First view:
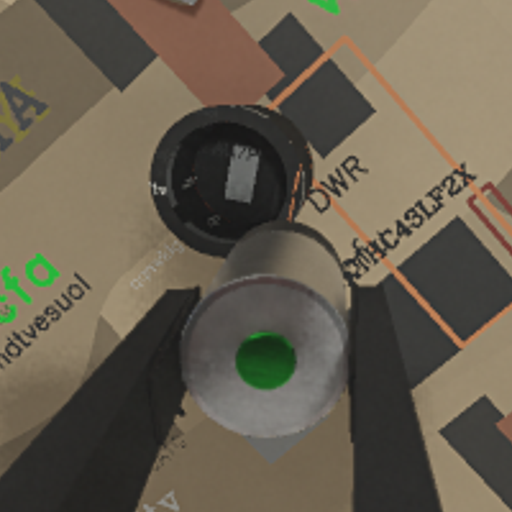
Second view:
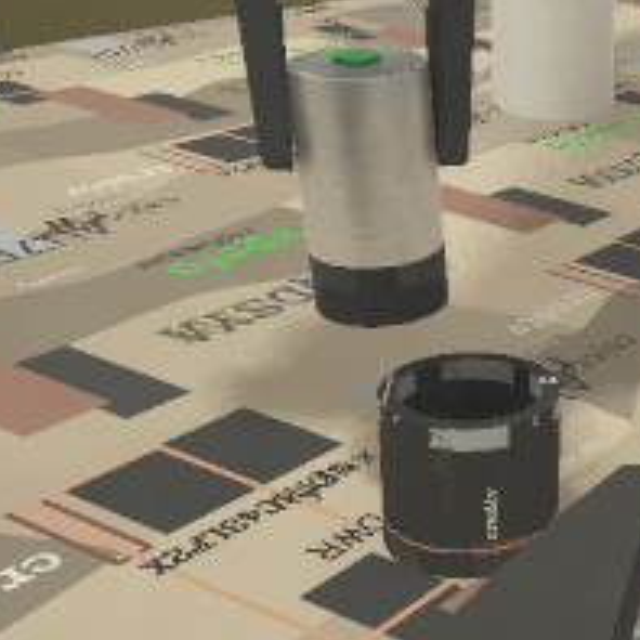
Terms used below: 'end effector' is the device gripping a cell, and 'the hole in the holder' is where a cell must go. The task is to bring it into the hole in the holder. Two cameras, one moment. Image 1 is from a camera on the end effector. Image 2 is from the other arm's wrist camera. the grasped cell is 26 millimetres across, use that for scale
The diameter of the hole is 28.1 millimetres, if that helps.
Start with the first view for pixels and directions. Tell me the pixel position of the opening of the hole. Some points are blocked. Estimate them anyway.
[226, 183]
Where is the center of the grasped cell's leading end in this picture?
[284, 278]
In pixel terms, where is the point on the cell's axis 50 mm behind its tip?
[266, 359]
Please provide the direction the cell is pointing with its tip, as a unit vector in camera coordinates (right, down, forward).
[-0.05, -0.21, 0.98]
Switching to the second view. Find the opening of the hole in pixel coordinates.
[470, 388]
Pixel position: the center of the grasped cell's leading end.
[383, 302]
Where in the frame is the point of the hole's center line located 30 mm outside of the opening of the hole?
[468, 249]
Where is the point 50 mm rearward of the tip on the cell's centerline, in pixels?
[356, 60]
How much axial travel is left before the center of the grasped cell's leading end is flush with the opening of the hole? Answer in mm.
11.7 mm
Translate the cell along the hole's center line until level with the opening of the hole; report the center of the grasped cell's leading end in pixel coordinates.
[385, 354]
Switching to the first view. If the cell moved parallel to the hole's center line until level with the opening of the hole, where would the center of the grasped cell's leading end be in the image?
[289, 266]
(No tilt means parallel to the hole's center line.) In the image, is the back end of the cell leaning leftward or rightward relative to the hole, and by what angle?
Rightward, 3.4°
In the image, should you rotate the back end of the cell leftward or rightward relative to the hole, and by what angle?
Leftward, 3.4°
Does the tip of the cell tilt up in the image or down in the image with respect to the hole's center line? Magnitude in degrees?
down, 0.2°
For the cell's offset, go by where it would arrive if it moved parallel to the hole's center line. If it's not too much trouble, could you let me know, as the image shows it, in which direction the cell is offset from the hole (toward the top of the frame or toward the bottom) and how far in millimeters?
Toward the bottom of the frame, 19.5 mm
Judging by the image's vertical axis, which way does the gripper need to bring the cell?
Up
